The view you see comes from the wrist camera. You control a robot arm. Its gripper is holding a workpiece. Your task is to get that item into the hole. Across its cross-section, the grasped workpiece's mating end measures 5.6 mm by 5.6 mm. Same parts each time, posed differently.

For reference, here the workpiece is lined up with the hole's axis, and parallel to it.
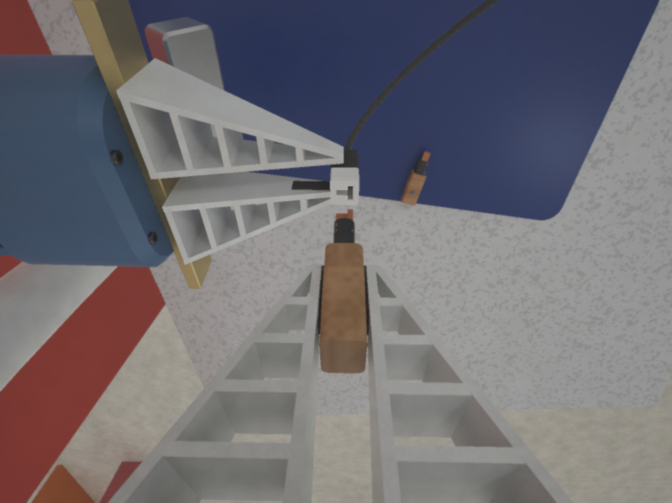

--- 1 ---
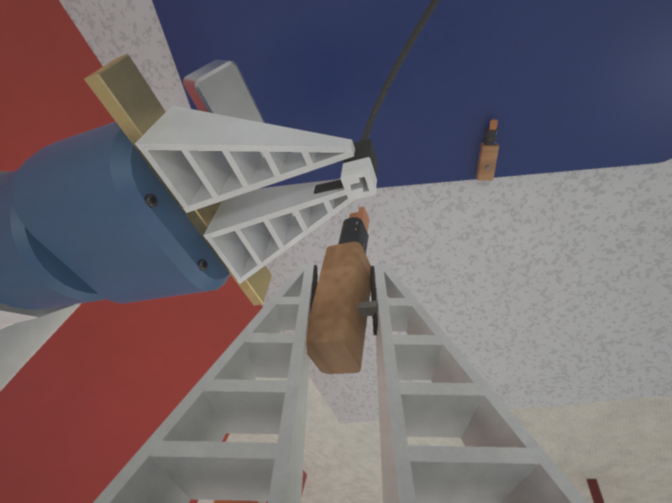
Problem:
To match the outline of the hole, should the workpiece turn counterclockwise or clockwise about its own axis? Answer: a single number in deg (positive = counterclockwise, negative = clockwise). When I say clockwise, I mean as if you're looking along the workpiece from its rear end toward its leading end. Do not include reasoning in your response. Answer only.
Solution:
-2
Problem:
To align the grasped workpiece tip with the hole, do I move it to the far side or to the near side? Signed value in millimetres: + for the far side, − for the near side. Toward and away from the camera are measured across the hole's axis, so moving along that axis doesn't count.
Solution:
-3
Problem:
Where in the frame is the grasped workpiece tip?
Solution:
[358, 214]
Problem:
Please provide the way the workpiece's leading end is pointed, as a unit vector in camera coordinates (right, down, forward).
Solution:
[0.16, -0.70, 0.69]

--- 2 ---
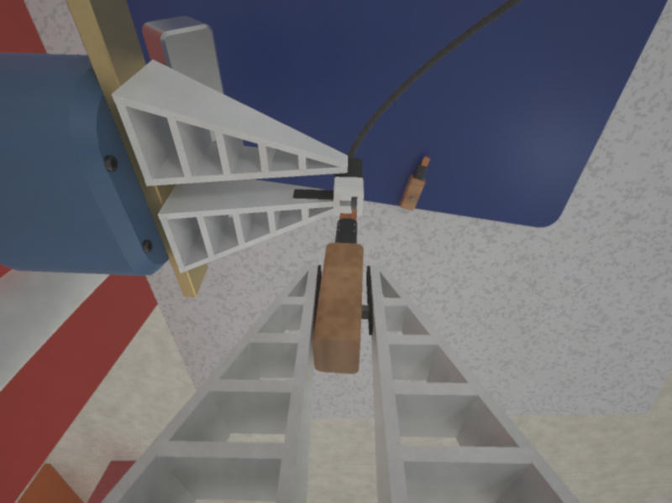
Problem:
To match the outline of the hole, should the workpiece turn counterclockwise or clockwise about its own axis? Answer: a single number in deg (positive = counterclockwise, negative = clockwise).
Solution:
-1
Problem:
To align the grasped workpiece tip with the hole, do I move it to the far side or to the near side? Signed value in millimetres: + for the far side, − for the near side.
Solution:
0
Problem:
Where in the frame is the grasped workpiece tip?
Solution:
[348, 215]
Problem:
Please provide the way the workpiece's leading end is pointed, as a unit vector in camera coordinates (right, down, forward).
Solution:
[0.08, -0.68, 0.72]

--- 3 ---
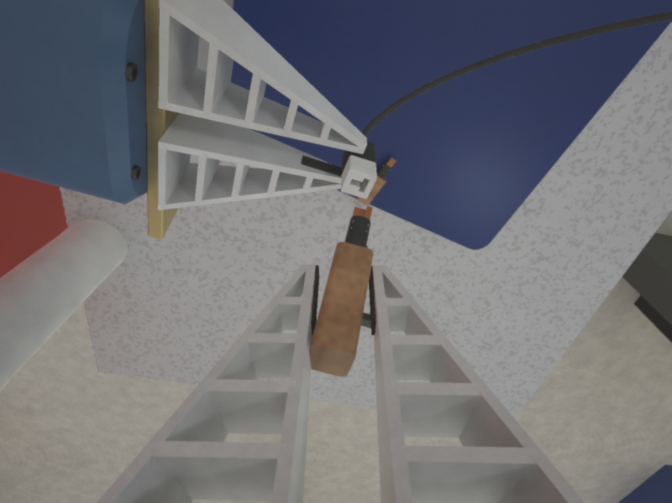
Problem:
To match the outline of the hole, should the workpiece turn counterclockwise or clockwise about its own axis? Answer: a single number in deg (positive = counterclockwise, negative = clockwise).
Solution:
-9
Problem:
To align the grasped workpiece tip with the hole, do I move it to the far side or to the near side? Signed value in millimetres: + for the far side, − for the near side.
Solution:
0
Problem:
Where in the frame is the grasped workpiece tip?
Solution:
[362, 210]
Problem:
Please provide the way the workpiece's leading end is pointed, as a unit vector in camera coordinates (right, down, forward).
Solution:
[0.19, -0.74, 0.64]
